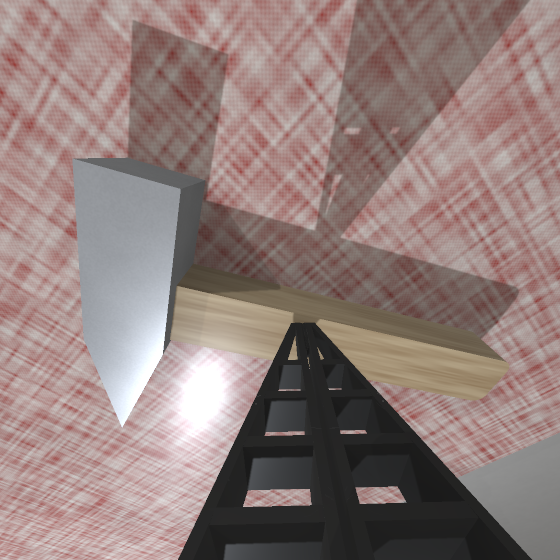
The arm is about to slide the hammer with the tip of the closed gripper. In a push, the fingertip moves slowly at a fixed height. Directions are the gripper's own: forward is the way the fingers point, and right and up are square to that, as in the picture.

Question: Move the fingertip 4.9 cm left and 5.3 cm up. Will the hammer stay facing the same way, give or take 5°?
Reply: No

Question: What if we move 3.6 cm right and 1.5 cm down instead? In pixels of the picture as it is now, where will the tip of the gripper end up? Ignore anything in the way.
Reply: (387, 356)

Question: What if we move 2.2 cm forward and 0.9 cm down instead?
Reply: (297, 315)
